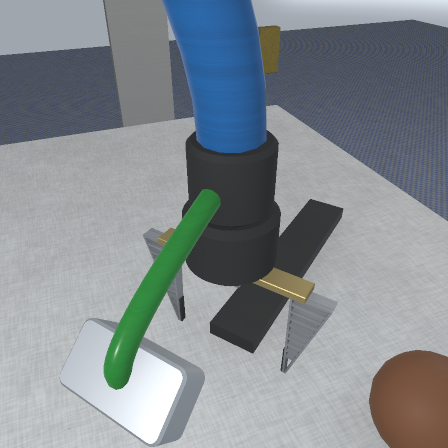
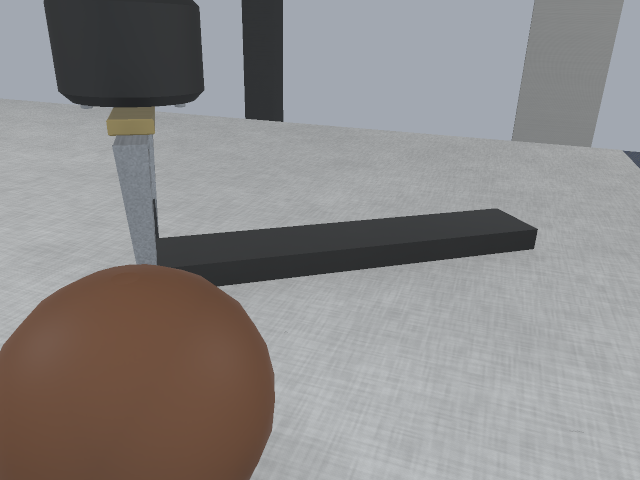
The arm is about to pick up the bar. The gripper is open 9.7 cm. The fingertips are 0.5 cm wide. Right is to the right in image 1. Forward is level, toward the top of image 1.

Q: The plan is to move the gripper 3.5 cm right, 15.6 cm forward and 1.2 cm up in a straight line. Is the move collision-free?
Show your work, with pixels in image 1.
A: Path of the gripper's tip: (229, 342) to (259, 224)
Height above the table: 0.1 cm to 1.3 cm
After 8.5 cm, a finger hits the bar at (291, 286).
Answer: No.
